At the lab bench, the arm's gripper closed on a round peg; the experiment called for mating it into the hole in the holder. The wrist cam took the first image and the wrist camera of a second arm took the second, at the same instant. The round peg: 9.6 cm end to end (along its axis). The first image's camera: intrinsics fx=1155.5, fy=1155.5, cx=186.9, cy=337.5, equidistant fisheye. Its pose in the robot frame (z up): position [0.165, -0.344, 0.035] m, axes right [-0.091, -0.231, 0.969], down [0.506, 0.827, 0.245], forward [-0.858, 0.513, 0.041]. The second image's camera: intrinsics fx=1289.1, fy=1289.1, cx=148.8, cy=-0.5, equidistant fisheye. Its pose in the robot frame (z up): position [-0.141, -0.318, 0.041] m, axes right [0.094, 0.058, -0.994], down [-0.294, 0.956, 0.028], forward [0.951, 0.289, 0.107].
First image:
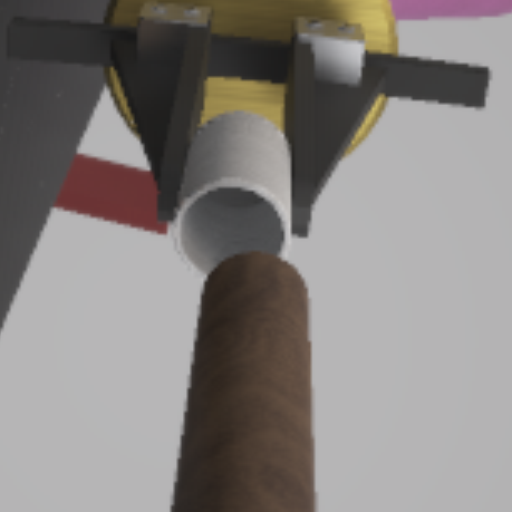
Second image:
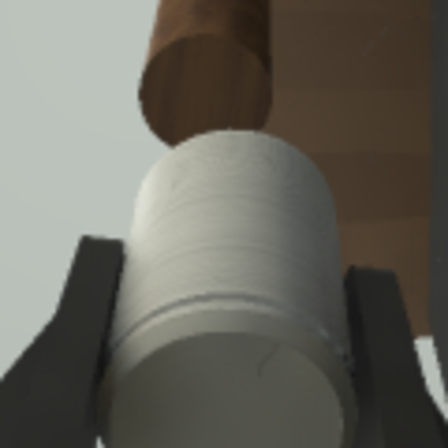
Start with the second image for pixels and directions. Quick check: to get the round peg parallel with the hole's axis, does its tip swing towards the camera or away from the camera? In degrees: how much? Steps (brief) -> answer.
Tip at [205, 96]
30 mm back along its center line: [213, 16]
If it were straight, that would be at [213, 22]
The difference has a component of 5.3 px towards the camera
At about 6.51 px/mm, that's 5.3 / 6.51 = 0.8 mm
Its tail end leans asin(0.8 / 30) = 2° that way, so its tip points away from the camera
So: towards, 2°
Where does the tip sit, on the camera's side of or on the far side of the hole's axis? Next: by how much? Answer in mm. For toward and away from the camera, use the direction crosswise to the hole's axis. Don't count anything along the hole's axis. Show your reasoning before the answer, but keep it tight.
The second image: tip at [205, 96], hole at [235, 220]
The first image: tip at [254, 300], hole at [231, 234]
Let g be the gap along the axis, d the offset away from the second image's camera, and s the offset to the right in the second image
s ≈ -4.4 mm
In the second image it looks 15.2 mm out along the axis: 0.45 g - 0.89 d - 0.03 s = 15.2
In the first image it looks 9.7 mm out along the axis: 0.43 g + 0.9 d - 0.05 s = 9.7
Solving: g = 27.9 mm, d = -2.8 mm
So: camera's side, 2.8 mm
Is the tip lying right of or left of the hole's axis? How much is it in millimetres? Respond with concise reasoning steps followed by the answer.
Tip at [205, 96], hole at [235, 220]
Gap along the axis ≈ 27.7 mm
Pushed straight in, it lands at [195, 193]
Its miss has a component of 41.8 px left
Scale that way ≈ 9.55 px/mm
Offset = 41.8 / 9.55 = 4.4 mm
So: left, 4.4 mm
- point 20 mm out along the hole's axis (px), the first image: [226, 288]
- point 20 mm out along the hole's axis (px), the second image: [238, 145]
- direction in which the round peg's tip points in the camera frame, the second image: [-0.08, 0.32, -0.94]
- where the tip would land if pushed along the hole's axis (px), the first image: [258, 224]
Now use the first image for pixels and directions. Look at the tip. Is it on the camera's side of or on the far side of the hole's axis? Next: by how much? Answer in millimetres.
camera's side, 2.5 mm
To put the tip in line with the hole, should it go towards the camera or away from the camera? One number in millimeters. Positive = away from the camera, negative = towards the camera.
2.5
